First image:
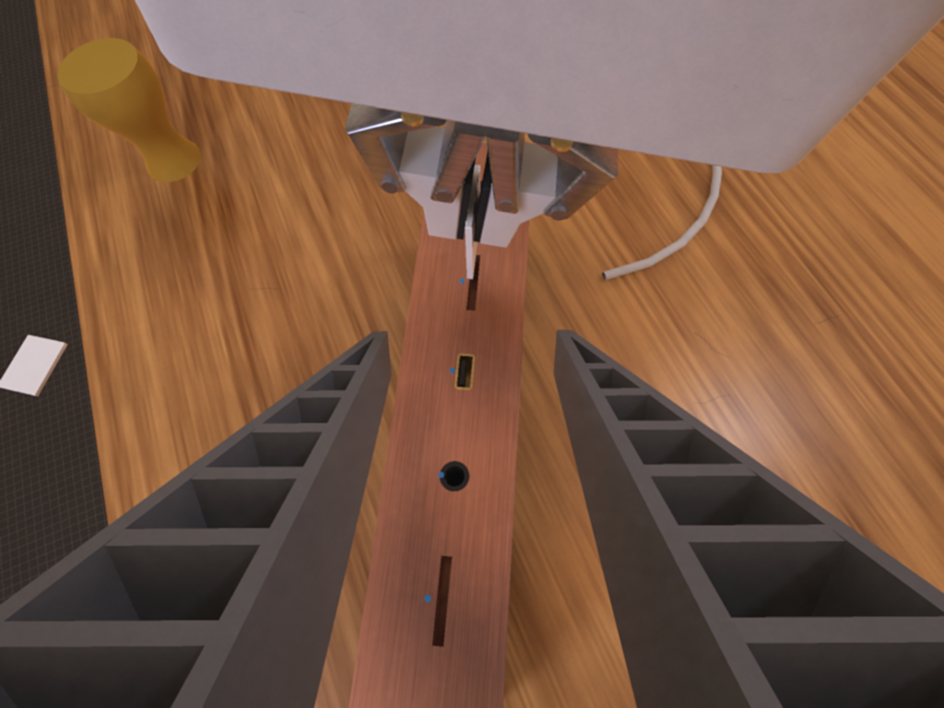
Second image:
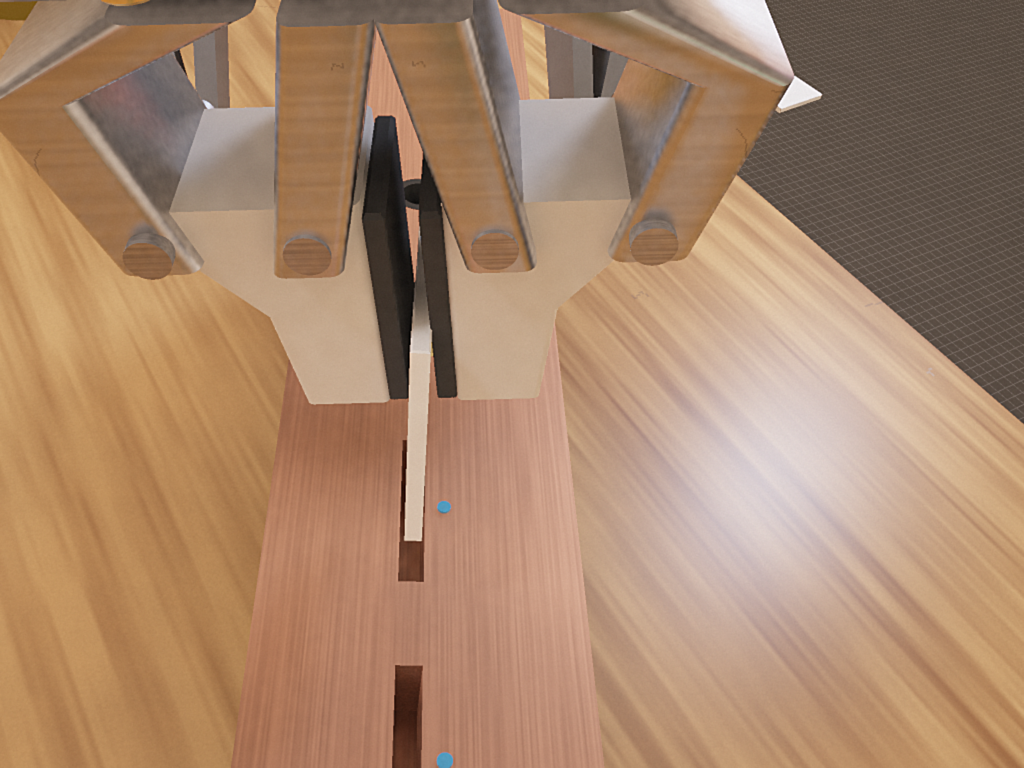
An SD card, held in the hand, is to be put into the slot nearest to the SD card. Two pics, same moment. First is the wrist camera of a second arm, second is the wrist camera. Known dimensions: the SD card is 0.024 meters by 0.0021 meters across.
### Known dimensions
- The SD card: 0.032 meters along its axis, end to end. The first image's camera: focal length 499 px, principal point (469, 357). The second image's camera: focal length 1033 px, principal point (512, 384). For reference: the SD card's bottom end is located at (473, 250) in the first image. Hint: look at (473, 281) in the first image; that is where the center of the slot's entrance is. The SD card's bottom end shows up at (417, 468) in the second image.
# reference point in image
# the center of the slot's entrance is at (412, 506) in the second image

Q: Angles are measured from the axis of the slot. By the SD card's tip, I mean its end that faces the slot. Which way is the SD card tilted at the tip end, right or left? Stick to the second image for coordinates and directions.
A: Right

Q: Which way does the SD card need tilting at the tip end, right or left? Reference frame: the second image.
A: Left

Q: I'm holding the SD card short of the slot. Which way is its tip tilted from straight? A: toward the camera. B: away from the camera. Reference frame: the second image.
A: A

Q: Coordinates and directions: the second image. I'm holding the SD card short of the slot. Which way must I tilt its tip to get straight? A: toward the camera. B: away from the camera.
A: B

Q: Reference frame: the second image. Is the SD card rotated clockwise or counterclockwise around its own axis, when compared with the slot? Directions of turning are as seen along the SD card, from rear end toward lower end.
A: clockwise

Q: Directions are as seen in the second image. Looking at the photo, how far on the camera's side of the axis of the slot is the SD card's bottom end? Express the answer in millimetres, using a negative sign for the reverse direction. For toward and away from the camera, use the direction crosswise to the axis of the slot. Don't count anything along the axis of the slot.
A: +4.7

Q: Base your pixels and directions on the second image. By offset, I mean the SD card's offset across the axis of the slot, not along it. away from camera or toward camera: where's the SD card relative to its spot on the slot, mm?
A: toward camera, 4.7 mm

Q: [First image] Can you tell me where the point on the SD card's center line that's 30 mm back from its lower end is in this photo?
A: (472, 199)

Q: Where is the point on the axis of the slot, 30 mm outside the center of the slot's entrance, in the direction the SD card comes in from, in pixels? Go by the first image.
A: (470, 236)

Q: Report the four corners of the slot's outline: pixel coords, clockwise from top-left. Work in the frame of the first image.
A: (471, 254), (480, 255), (475, 310), (466, 310)

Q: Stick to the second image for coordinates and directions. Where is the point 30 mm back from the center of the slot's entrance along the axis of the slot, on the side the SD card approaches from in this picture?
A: (425, 362)

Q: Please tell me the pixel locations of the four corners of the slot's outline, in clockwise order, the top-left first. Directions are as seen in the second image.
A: (402, 439), (425, 440), (423, 581), (397, 581)

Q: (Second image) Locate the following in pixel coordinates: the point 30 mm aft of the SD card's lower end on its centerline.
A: (424, 293)

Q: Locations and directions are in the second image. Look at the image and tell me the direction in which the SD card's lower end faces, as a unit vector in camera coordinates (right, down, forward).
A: [-0.09, 0.72, 0.69]

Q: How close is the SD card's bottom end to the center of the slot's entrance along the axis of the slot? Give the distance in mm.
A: 14.8 mm

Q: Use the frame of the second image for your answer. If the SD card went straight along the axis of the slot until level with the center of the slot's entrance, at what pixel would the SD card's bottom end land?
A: (411, 533)

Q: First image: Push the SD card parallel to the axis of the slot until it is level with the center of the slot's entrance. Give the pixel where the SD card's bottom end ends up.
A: (474, 271)

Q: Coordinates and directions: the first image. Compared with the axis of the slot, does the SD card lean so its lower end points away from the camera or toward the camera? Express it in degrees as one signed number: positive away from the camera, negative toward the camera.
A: +2
